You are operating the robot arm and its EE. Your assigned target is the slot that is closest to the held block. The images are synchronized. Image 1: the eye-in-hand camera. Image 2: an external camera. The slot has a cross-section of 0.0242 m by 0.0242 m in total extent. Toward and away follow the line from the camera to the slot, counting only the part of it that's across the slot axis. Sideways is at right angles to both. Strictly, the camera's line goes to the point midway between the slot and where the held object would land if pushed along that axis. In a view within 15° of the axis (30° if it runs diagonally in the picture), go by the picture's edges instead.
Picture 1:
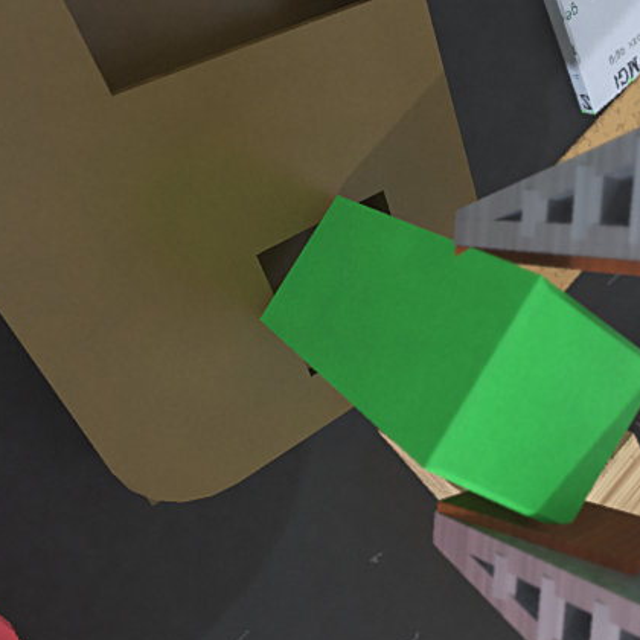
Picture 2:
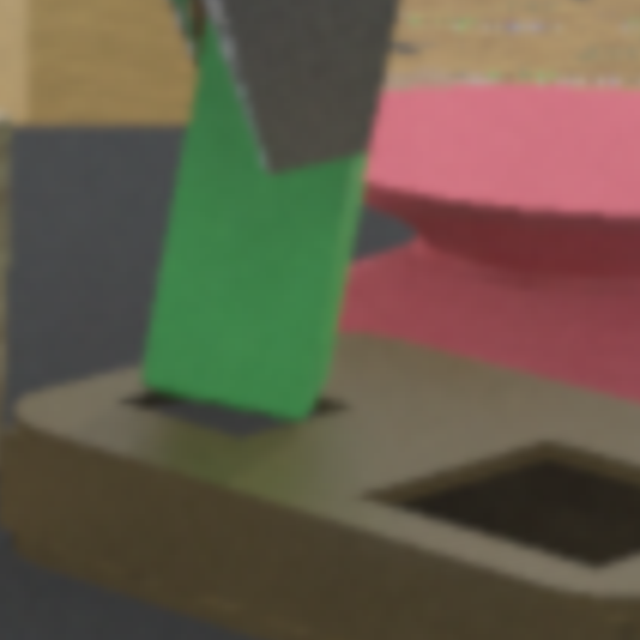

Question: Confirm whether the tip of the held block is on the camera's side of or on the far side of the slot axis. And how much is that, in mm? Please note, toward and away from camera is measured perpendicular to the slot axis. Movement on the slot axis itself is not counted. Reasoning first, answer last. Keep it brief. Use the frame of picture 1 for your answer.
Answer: Picture 1: leading end at (354, 289), slot at (346, 284)
Picture 2: leading end at (234, 388), slot at (235, 403)
Let g be the gap along the axis, d the offset away from picture 1's camera, and s the offset downward in picture 1
s ≈ 0.3 mm
In picture 1 it looks 1.5 mm out along the axis: 0.55 g + 0.83 d = 1.5
In picture 2 it looks 2.2 mm out along the axis: 0.96 g + 0.03 d + 0.27 s = 2.2
Solving: g = 2.2 mm, d = 0.4 mm
=> 0.4 mm to the far side
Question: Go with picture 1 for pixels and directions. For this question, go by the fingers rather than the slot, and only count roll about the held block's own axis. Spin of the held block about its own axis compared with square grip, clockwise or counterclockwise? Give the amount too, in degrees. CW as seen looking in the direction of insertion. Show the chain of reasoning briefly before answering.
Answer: Across its leading end, its midline runs from (320, 344) to (387, 236)
Square in the fingers, that would run from (347, 350) to (361, 227)
So it's rolled about 27° clockwise
=> 27 degrees clockwise
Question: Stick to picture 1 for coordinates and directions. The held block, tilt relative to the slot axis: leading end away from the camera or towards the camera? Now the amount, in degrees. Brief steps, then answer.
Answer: If it were straight, the held block would be seen about 34° from end-on
It's seen about 26° from end-on
Its back end leans 34 - 26 = 8° towards the camera, so its leading end points away from the camera
=> 8 degrees away
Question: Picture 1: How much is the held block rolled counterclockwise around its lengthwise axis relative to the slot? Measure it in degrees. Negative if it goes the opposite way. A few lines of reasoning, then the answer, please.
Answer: Across its leading end, its midline runs from (320, 344) to (387, 236)
Matched to the slot, that would run from (296, 319) to (408, 262)
So it's rolled about 34° counterclockwise
=> 34
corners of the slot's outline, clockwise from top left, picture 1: (255, 255), (383, 190), (422, 308), (311, 376)
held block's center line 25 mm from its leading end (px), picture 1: (421, 331)
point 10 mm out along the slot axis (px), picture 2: (238, 335)
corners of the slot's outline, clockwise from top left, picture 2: (114, 400), (232, 371), (356, 406), (240, 438)
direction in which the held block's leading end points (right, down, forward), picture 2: [-0.19, 0.95, 0.23]
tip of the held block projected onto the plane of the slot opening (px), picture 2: (233, 403)
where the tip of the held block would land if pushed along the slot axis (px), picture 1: (347, 286)
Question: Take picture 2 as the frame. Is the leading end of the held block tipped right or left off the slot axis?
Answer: left
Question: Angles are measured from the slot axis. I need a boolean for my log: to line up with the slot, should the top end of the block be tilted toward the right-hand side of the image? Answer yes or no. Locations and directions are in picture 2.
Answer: no
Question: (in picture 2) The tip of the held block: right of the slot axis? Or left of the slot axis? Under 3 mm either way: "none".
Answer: none
